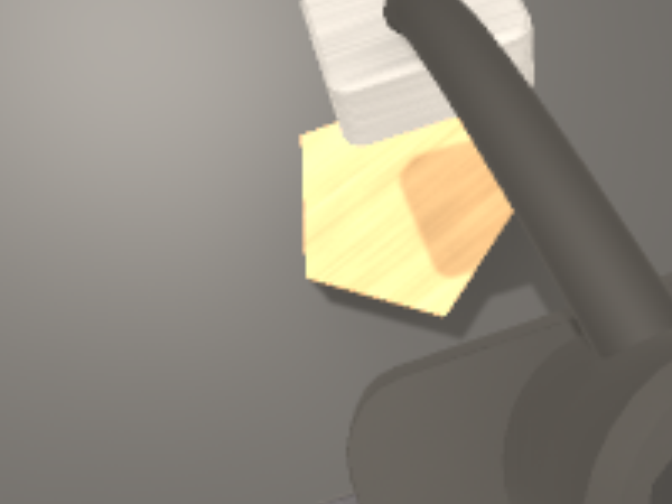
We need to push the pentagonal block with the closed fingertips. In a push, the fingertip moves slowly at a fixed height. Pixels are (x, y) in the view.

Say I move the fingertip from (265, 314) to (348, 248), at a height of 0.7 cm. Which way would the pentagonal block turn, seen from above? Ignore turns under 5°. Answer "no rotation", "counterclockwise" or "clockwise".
no rotation
